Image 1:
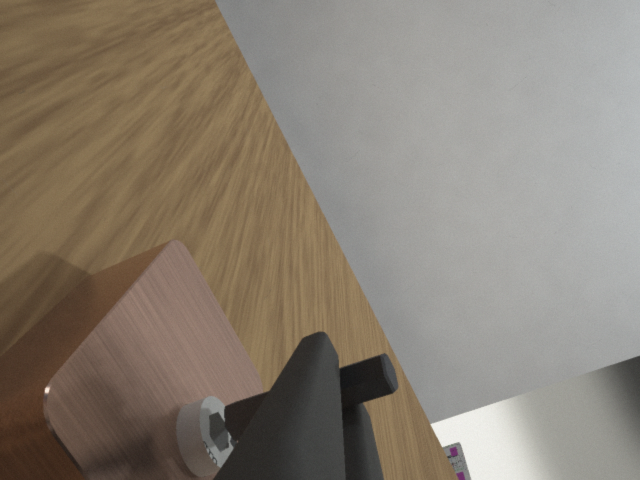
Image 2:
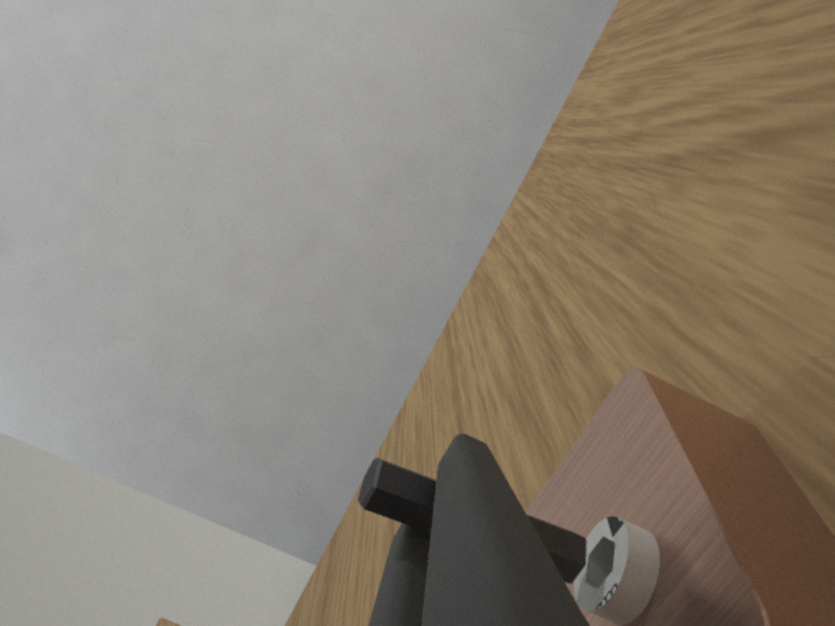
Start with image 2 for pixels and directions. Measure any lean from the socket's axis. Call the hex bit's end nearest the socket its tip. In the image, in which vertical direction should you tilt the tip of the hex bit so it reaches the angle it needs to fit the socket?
Down
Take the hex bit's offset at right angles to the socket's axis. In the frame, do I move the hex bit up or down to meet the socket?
up
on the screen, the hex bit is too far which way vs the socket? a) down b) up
a
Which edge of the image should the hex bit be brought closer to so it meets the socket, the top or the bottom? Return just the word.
top
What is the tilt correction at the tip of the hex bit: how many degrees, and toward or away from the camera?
3° toward the camera
